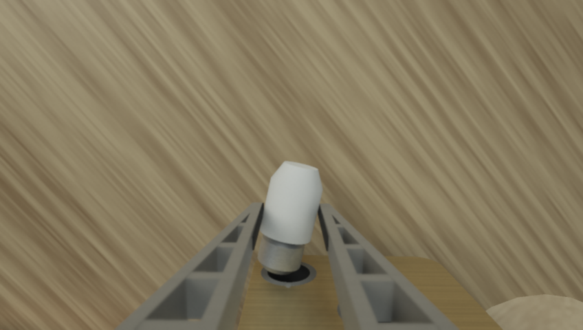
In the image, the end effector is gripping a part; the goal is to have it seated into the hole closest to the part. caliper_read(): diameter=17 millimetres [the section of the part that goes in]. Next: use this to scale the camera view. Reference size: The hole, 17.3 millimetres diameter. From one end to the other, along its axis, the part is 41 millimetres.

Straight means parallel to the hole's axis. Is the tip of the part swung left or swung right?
It's swung left.
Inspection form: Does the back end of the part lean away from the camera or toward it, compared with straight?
The back end leans 2° away from the camera.
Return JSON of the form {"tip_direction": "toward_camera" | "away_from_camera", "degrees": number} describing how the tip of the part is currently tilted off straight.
{"tip_direction": "toward_camera", "degrees": 2}
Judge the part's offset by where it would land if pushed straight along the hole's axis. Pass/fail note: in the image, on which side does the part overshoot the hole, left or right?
Left
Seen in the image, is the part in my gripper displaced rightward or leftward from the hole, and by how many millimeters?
Leftward, 5 mm
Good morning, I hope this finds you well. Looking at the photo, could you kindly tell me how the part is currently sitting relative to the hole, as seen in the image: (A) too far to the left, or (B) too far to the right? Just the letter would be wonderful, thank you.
A
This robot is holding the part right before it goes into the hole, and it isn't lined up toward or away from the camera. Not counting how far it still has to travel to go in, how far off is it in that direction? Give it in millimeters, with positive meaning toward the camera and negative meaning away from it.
+3 mm
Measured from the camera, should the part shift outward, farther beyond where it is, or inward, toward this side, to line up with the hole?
Outward
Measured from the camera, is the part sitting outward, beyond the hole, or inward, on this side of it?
Inward
